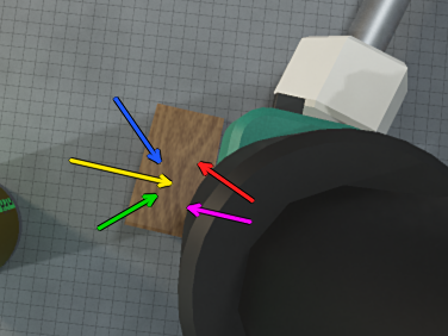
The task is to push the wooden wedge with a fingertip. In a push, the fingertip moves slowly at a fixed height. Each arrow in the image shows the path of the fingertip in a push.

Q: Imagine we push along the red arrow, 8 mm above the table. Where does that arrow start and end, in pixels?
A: From (252, 200) to (200, 164)

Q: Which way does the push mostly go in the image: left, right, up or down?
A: left

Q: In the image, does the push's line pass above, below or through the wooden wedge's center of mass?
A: Above it

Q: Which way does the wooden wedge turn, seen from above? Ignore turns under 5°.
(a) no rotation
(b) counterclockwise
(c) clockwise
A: b
